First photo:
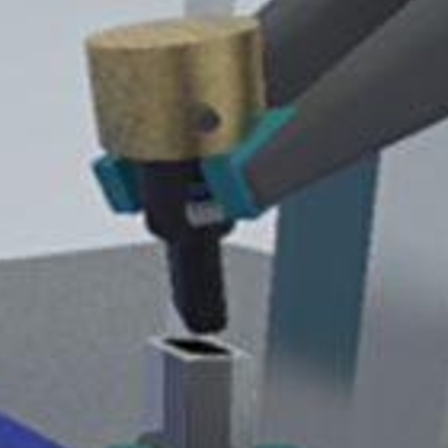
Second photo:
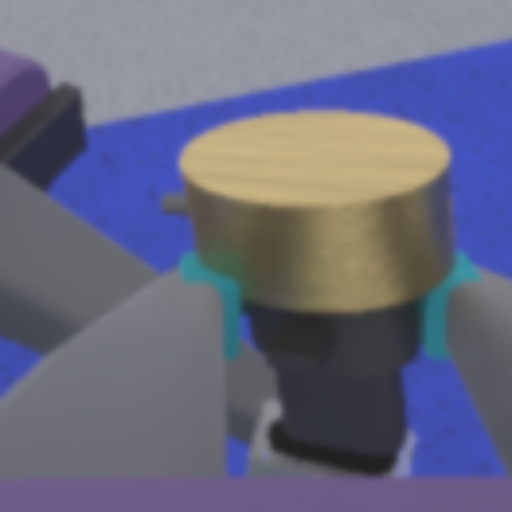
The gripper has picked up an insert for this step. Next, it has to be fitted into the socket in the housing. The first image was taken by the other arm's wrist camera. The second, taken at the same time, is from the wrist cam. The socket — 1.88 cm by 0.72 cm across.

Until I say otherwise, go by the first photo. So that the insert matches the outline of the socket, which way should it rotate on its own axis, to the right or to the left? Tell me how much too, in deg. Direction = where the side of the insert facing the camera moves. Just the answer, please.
Right, 8 degrees
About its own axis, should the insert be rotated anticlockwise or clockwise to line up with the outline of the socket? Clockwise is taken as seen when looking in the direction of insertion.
Anticlockwise
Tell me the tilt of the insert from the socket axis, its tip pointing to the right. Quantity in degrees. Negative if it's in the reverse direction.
6
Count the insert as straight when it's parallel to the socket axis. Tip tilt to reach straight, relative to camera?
15° toward the camera.
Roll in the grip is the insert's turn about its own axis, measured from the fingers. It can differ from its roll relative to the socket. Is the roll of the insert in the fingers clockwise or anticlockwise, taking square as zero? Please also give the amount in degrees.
Clockwise, 25 degrees
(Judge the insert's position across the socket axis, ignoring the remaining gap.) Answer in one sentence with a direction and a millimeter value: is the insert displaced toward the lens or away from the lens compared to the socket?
It is displaced 2 mm away from the lens.
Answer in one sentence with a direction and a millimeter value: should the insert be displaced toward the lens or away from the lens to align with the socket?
It should be displaced 2 mm toward the lens.
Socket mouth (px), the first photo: (196, 346)
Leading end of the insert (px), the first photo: (199, 314)
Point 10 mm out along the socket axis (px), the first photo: (197, 284)
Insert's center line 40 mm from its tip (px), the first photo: (172, 60)
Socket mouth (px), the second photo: (332, 444)
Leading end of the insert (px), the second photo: (345, 433)
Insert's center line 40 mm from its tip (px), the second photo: (313, 184)
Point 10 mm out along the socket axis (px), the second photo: (336, 401)
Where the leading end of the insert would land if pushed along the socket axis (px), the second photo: (342, 453)
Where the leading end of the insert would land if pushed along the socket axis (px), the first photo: (199, 344)
